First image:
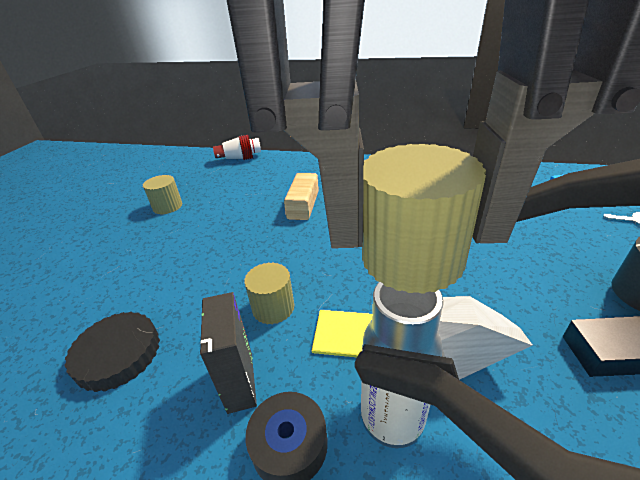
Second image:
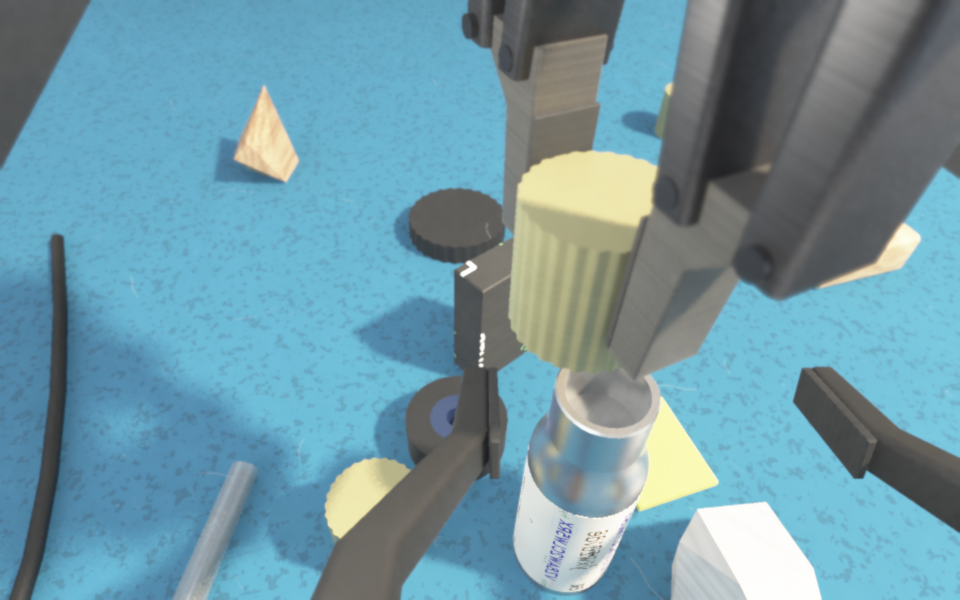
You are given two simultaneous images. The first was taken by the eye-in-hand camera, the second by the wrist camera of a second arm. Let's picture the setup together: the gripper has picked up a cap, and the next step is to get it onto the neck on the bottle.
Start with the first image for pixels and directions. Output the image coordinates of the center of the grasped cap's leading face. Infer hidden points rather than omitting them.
[412, 256]

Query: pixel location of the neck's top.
[407, 295]

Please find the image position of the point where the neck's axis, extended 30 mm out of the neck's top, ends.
[415, 232]

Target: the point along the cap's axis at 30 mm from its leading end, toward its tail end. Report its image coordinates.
[420, 168]

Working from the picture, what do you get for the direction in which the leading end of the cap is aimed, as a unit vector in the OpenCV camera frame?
[0.09, 0.79, 0.61]

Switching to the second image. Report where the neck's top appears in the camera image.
[607, 390]

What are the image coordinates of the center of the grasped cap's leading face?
[582, 316]

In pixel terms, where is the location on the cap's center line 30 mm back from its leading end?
[605, 196]

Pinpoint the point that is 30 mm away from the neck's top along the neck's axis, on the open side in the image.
[633, 306]

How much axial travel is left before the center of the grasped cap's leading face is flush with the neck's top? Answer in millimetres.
28.9 mm

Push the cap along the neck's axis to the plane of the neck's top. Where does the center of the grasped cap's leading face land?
[564, 397]

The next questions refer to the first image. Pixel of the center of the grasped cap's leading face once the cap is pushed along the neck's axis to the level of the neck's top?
[404, 318]

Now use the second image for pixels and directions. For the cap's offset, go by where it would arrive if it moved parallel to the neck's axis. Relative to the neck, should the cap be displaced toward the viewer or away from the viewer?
Away from the viewer

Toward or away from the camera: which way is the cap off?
Toward the camera

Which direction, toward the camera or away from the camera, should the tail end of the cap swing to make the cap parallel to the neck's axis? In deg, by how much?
toward, 1 degree

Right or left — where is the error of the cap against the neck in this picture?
Left

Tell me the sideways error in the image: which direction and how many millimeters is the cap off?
Left, 9.8 mm
